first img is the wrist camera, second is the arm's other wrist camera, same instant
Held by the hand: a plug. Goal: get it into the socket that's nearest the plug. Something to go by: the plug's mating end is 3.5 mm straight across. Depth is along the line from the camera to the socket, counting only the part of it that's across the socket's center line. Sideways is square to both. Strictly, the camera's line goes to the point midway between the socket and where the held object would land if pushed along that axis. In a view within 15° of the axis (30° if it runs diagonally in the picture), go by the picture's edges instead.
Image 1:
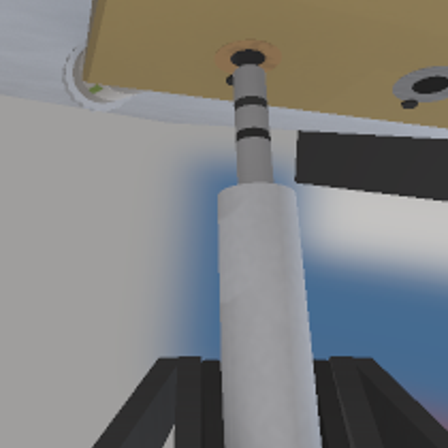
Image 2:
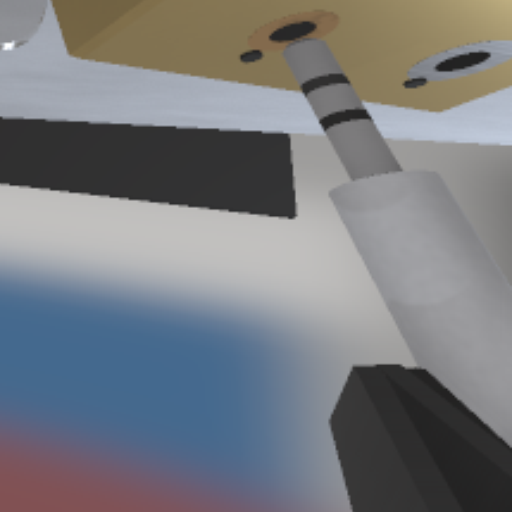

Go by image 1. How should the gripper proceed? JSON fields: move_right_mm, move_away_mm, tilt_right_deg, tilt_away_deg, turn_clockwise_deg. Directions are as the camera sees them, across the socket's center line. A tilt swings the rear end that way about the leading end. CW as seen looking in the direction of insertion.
{"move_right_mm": 0.0, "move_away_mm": 0.2, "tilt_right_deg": 0, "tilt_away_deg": 0, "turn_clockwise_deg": 0}
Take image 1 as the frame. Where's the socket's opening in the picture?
(247, 58)
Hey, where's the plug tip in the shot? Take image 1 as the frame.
(248, 69)
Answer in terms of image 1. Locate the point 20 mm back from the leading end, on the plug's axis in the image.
(260, 262)
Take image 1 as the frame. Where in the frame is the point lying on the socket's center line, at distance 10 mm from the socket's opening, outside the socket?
(252, 142)
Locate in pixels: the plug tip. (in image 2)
(301, 44)
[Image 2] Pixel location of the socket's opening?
(292, 31)
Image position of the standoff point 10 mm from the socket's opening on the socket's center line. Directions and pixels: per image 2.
(345, 125)
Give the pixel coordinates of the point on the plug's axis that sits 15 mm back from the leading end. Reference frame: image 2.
(389, 197)
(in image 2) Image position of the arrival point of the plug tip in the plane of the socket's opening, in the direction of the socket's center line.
(293, 30)
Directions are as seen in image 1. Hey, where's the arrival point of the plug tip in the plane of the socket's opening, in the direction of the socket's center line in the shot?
(248, 57)
